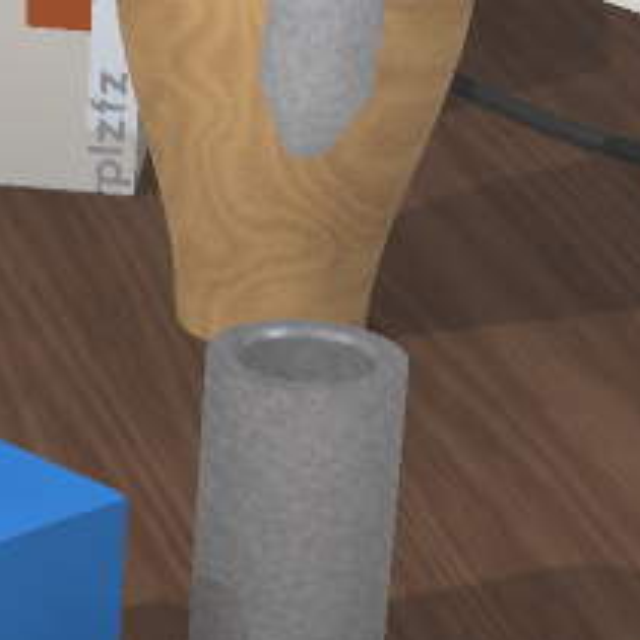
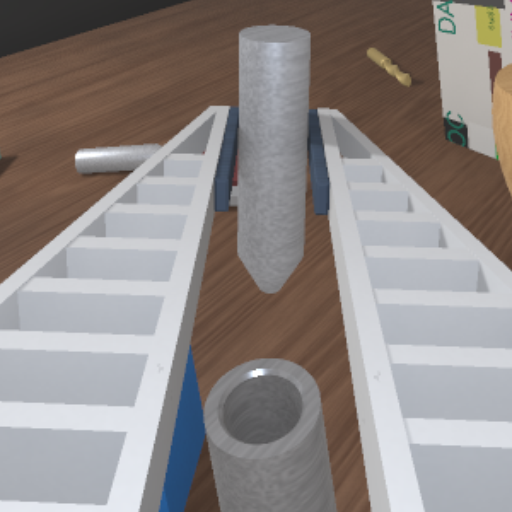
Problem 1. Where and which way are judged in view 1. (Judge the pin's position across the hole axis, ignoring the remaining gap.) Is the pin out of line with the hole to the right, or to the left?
left
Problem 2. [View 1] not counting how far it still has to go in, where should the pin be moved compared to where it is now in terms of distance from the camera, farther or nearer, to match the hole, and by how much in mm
nearer, 7.2 mm
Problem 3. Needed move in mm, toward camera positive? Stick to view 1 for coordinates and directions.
7.2 mm
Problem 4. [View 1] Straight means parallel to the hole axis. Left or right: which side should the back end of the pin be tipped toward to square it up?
Left
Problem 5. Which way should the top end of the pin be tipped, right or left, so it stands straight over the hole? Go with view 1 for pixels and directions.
It should be tipped left.
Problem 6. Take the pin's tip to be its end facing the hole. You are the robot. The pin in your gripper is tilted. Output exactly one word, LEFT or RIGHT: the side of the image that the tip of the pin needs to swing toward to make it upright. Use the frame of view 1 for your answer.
RIGHT
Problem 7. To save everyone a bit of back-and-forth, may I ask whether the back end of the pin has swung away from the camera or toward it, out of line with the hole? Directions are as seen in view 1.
Away
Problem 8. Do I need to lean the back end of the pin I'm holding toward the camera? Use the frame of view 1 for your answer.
Yes.
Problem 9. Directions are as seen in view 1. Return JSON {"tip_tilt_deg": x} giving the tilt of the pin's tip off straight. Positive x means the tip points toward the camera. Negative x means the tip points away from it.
{"tip_tilt_deg": 7}
